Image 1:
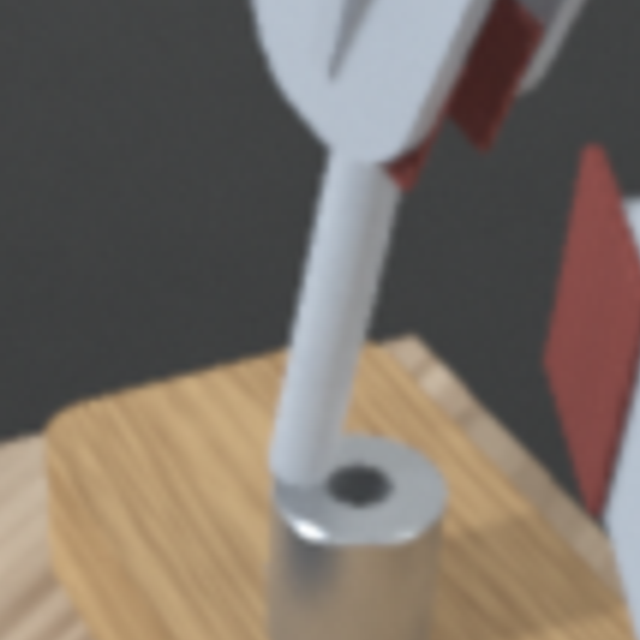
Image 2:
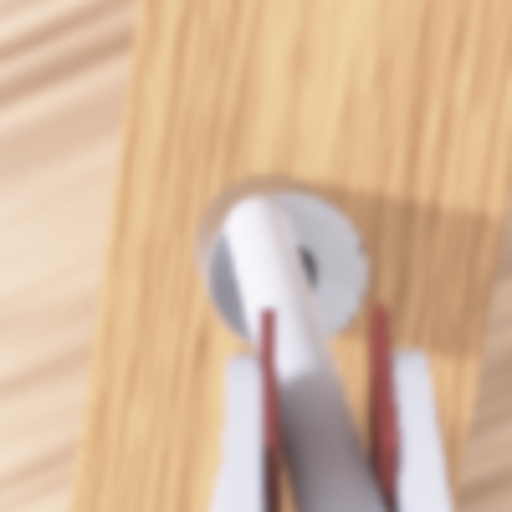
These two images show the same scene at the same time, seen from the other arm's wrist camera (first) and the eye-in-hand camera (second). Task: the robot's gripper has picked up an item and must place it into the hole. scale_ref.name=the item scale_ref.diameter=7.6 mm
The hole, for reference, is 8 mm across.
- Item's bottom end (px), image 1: [300, 462]

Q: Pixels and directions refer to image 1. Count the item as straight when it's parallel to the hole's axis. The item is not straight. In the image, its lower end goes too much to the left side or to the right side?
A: left

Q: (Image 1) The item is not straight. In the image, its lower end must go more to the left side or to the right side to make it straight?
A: right
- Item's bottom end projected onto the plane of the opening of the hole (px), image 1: [300, 468]
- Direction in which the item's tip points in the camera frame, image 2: [-0.13, -0.40, 0.91]
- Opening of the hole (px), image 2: [287, 275]
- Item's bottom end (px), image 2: [258, 226]
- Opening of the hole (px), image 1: [359, 485]

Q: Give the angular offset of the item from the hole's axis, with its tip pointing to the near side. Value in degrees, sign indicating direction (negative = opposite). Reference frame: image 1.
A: -9.4

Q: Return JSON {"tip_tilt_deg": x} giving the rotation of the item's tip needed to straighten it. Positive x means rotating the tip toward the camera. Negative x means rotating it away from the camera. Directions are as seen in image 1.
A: {"tip_tilt_deg": 9.4}
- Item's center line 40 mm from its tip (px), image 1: [358, 202]
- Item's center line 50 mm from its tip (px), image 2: [309, 406]

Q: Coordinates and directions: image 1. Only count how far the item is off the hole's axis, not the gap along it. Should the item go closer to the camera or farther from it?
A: Closer

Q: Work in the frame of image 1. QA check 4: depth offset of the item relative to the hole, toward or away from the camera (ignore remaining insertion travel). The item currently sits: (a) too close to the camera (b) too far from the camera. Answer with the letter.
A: b
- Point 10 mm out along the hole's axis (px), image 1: [364, 416]
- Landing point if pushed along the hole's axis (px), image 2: [257, 225]
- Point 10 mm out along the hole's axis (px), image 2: [297, 290]
